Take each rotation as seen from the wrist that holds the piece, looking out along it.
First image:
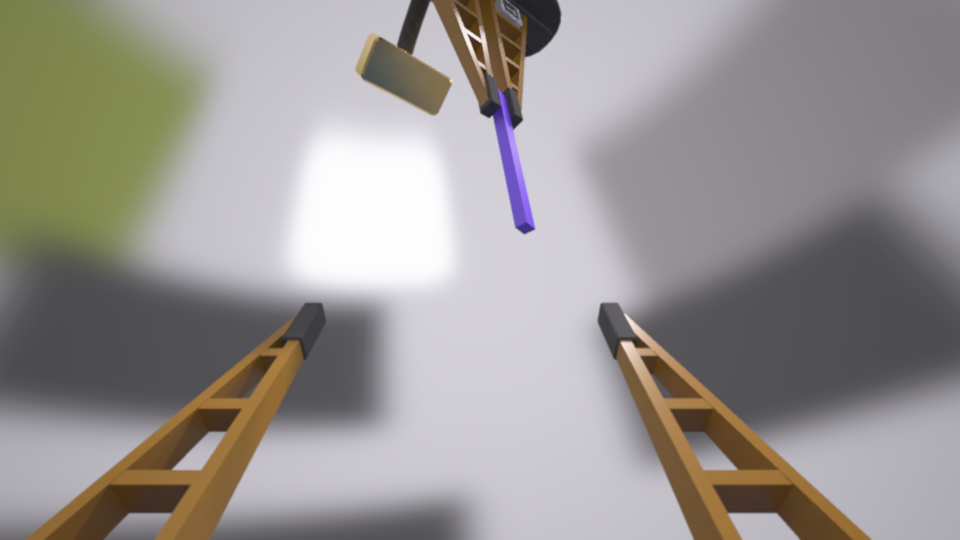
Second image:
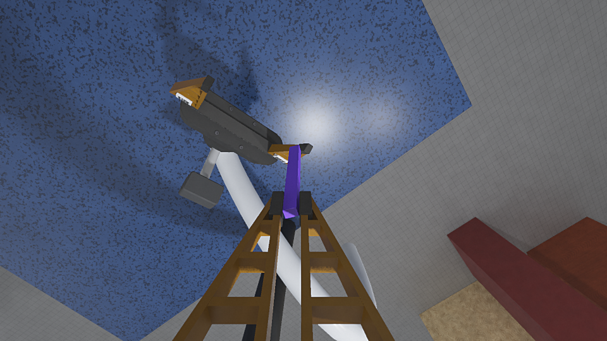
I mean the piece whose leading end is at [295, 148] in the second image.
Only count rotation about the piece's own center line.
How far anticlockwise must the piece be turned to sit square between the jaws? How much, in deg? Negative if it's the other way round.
-16
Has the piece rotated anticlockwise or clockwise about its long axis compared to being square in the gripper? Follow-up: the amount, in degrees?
Anticlockwise, 16°
